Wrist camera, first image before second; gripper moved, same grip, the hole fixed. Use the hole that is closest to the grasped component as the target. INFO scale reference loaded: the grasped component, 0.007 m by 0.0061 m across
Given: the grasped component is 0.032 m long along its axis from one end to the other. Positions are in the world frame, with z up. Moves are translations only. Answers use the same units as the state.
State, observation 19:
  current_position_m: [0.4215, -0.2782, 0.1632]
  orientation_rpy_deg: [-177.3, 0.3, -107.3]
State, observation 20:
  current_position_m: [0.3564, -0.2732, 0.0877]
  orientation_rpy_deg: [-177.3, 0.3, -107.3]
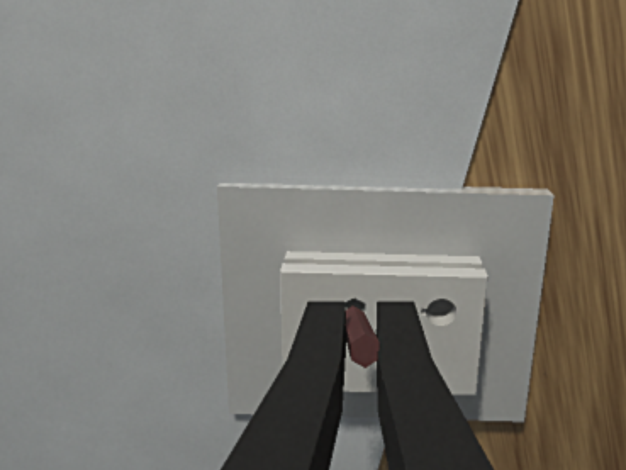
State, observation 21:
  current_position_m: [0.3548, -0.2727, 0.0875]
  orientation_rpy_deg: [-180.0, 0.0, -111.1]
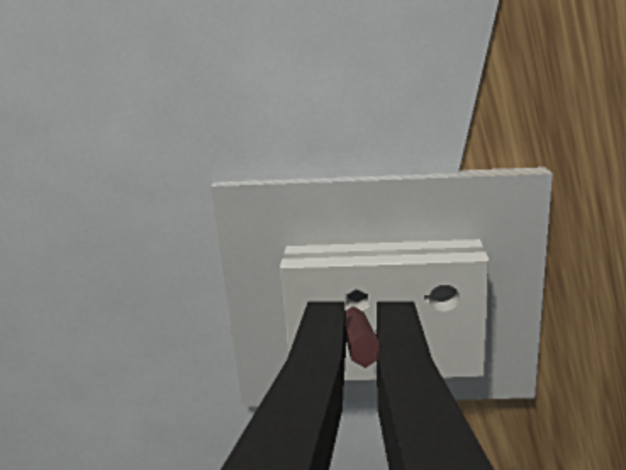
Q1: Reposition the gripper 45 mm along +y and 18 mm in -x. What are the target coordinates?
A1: [0.3368, -0.2277, 0.0875]
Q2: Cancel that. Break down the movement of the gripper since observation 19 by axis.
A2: [-0.0667, 0.0055, -0.0757]
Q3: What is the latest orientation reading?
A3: [-180.0, 0.0, -111.1]
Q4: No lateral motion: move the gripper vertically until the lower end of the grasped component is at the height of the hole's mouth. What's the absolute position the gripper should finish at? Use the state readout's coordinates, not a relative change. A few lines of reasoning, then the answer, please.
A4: Now at [0.3548, -0.2727, 0.0875]
Move by [0.0000, 0.0000, -0.0191]
x: 0.3548 + 0.0000 = 0.3548
y: -0.2727 + 0.0000 = -0.2727
z: 0.0875 - 0.0191 = 0.0684
=> [0.3548, -0.2727, 0.0684]
